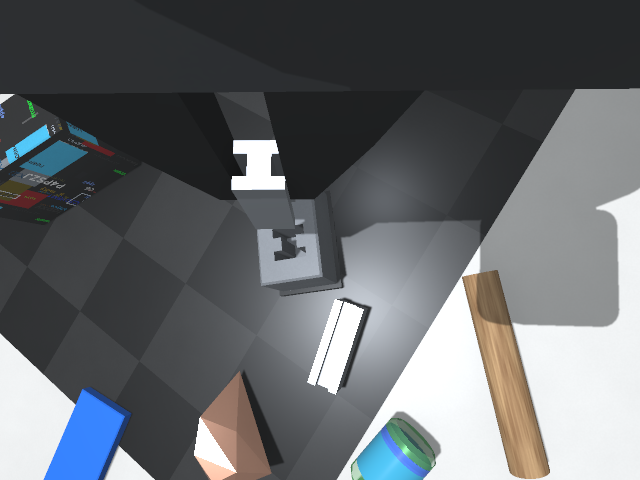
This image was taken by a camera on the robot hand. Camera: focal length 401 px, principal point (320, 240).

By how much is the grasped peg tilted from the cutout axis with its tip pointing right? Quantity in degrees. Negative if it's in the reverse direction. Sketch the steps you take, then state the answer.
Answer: Tip at (275, 210)
30 mm back along its center line: (264, 179)
If it were straight, that would be at (239, 182)
The difference has a component of 23.8 px right
At about 3.14 px/mm, that's 23.8 / 3.14 = 7.6 mm
Its rear end leans asin(7.6 / 30) = 15° that way, so its tip points left
So: -15
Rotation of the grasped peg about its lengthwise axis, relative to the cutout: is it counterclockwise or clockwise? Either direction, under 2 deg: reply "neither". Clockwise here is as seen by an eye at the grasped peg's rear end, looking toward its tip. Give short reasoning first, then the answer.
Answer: Across its tip, its midline runs from (256, 210) to (295, 210)
Matched to the cutout, that would run from (256, 212) to (295, 208)
So it's rolled about 6° clockwise
So: clockwise
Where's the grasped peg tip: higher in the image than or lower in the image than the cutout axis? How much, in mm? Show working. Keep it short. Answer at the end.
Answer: Tip at (275, 210), cutout at (288, 242)
Gap along the axis ≈ 32.7 mm
Pushed straight in, it lands at (302, 230)
Its miss has a component of 11.2 px toward the top of the picture
Scale that way ≈ 2.19 px/mm
Offset = 11.2 / 2.19 = 5.1 mm
So: higher, 5.1 mm
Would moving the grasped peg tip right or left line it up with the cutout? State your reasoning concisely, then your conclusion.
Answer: Tip at (275, 210), cutout at (288, 242)
Gap along the axis ≈ 32.7 mm
Pushed straight in, it lands at (302, 230)
Its miss has a component of 13.4 px right
Scale that way ≈ 2.14 px/mm
Offset = 13.4 / 2.14 = 6.3 mm
So: left
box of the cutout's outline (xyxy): [272, 224, 305, 260]
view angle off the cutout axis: 23 deg
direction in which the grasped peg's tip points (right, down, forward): [0.00, 0.23, 0.97]
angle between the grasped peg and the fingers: 0 deg
